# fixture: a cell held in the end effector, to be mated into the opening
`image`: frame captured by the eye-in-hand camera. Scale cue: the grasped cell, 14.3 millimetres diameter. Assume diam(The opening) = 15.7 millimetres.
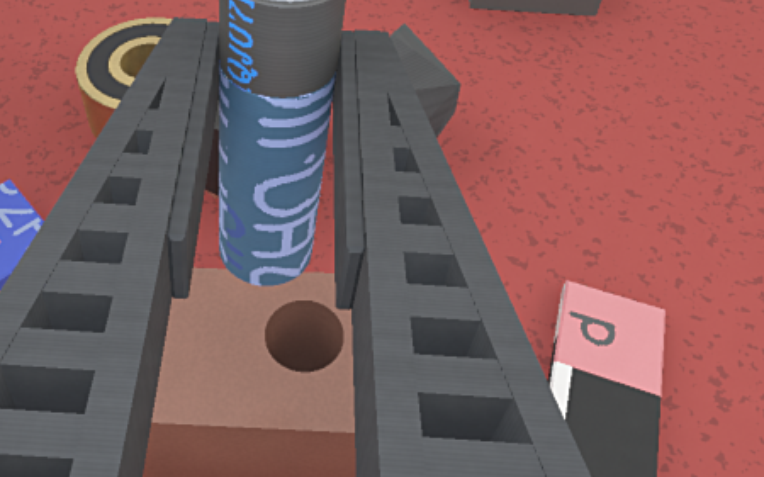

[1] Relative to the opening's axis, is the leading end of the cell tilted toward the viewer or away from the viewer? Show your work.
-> If it were straight, the cell would be seen about 35° from end-on
It's seen about 38° from end-on
Its rear end leans 38 - 35 = 3° away from the viewer, so its leading end points toward the viewer
Answer: Toward
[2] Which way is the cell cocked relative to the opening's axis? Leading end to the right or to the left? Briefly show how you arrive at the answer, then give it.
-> Leading end at (265, 248)
30 mm back along its center line: (275, 103)
If it were straight, that would be at (259, 110)
The difference has a component of 15.7 px to the right
At about 7.89 px/mm, that's 15.7 / 7.89 = 2.0 mm
Its rear end leans asin(2.0 / 30) = 4° that way, so its leading end points to the left
Answer: Left
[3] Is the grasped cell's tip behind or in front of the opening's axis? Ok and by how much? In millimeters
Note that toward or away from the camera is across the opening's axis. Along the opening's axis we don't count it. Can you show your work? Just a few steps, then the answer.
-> Leading end at (265, 248), opening at (304, 334)
Gap along the axis ≈ 39.3 mm
Pushed straight in, it lands at (270, 368)
Its miss has a component of 33.7 px toward the viewer
Scale that way ≈ 4.78 px/mm
Offset = 33.7 / 4.78 = 7.1 mm
Answer: In front, 7.1 mm
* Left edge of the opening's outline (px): (264, 335)
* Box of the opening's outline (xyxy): [264, 300, 343, 372]
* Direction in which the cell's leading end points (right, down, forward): [-0.05, 0.73, 0.68]
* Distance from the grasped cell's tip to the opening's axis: 9.6 mm
